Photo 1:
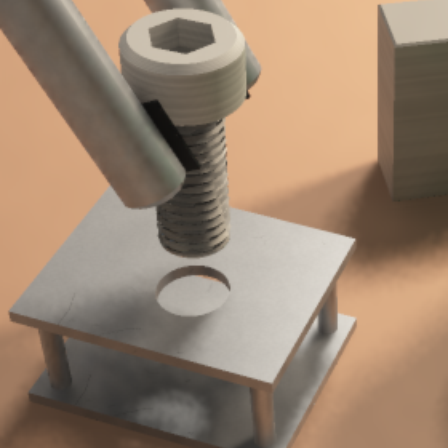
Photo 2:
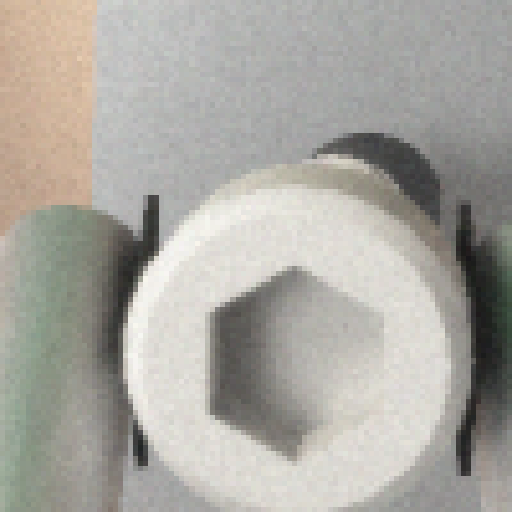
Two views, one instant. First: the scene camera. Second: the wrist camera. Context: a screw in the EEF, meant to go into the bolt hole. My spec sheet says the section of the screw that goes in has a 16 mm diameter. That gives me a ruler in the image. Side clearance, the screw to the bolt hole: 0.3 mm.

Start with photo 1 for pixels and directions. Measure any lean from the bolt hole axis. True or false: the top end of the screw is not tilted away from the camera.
False
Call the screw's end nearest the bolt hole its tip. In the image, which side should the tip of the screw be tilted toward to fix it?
Right
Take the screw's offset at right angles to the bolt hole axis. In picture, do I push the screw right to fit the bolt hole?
No
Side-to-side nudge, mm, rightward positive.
-1.7 mm
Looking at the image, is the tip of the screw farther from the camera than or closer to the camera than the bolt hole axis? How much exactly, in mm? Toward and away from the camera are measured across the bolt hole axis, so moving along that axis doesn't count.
farther, 2.9 mm
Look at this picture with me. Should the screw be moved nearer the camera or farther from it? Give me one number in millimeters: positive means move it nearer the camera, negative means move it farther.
+2.9 mm
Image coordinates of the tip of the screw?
(194, 237)
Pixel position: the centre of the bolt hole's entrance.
(192, 290)
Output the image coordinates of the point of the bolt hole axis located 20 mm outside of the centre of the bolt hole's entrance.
(185, 224)
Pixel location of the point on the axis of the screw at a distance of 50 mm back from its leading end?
(182, 42)
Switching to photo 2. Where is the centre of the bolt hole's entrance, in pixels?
(367, 210)
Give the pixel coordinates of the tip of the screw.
(337, 231)
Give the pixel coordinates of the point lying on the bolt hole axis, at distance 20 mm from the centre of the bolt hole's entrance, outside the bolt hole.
(373, 247)
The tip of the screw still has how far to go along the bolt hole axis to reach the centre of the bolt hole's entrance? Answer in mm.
13.2 mm
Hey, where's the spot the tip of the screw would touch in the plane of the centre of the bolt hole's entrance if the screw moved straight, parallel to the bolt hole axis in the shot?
(335, 208)
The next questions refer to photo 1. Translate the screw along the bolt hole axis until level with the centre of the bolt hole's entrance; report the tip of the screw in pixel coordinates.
(199, 280)
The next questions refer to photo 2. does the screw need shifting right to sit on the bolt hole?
yes
